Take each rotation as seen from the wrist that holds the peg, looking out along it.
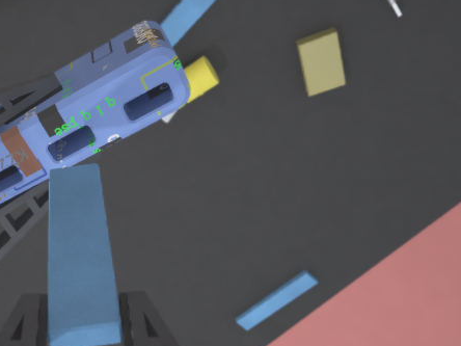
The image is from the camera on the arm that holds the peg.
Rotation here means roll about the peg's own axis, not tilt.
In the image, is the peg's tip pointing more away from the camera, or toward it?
Away
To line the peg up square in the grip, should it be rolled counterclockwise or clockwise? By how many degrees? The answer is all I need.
Clockwise, 6.5°
